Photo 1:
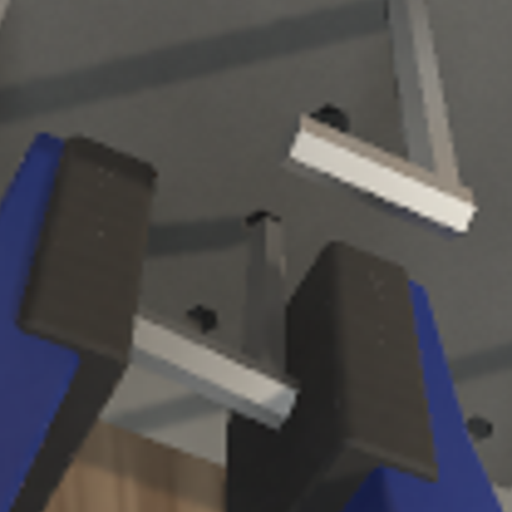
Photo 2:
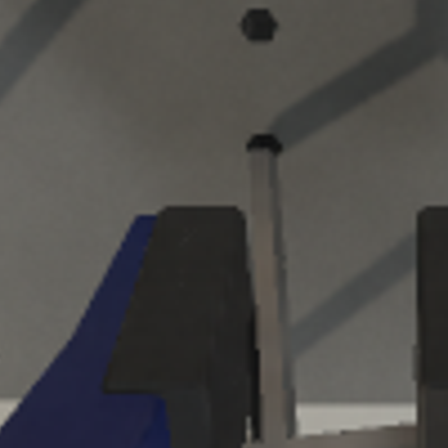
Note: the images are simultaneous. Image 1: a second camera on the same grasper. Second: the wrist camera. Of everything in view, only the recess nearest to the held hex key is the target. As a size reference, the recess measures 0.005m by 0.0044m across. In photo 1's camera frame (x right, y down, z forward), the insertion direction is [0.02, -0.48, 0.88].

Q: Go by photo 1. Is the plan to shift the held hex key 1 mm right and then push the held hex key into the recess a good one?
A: No. That move goes the wrong way. Swing the held hex key's tail end 19.1° farther from the camera, pivoting on its tip. Shift the held hex key 1 mm left. Then slide it straight in.
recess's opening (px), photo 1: (261, 226)
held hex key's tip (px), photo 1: (266, 234)
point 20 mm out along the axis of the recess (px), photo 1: (257, 343)
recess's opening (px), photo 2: (264, 148)
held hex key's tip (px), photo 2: (258, 158)
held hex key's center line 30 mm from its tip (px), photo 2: (271, 366)
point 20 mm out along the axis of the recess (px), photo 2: (244, 239)
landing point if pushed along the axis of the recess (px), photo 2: (260, 151)
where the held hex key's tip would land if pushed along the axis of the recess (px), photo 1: (267, 225)
